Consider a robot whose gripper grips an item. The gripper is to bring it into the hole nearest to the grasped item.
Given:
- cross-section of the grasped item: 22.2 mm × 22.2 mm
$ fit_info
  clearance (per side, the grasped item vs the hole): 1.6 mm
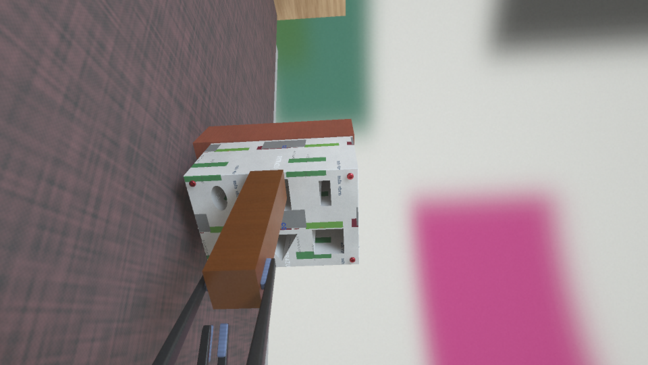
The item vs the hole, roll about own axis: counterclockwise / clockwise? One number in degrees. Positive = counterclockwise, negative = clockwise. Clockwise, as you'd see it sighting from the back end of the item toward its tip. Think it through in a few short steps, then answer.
Across its tip, its midline runs from x=252, y=185 to x=285, y=184
Matched to the hole, that would run from x=252, y=185 to x=285, y=184
So it's rolled about 0°
Final answer: 0
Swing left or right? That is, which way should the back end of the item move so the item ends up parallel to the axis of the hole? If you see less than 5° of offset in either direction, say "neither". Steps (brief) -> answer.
Tip at x=268, y=185
50 mm back along its center line: x=254, y=228
If it were straight, that would be at x=254, y=228
The difference has a component of 0.0 px left
At about 1.86 px/mm, that's 0.0 / 1.86 = 0.0 mm
Its back end leans asin(0.0 / 50) = 0° that way
Final answer: neither
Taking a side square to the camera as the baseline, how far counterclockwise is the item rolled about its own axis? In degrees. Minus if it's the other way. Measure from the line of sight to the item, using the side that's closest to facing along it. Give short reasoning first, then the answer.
Across its tip, its midline runs from x=252, y=185 to x=285, y=184
Square to the camera, that would run from x=253, y=179 to x=284, y=190
So it's rolled about 24° counterclockwise
Final answer: 24
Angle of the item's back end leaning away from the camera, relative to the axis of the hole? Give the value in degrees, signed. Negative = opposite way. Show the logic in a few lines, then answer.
If it were straight, the item would be seen about 30° from end-on
It's seen about 30° from end-on
Its back end leans 30 - 30 = 0°
Final answer: 0
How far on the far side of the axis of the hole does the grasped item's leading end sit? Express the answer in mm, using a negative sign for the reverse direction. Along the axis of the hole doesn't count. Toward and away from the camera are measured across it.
-9.4
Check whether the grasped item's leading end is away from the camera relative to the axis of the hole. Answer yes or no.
no
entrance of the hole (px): x=271, y=196
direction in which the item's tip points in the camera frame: [0.01, -0.47, 0.88]
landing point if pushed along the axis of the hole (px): x=269, y=183
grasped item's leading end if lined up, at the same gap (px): x=271, y=198
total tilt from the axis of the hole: 0°
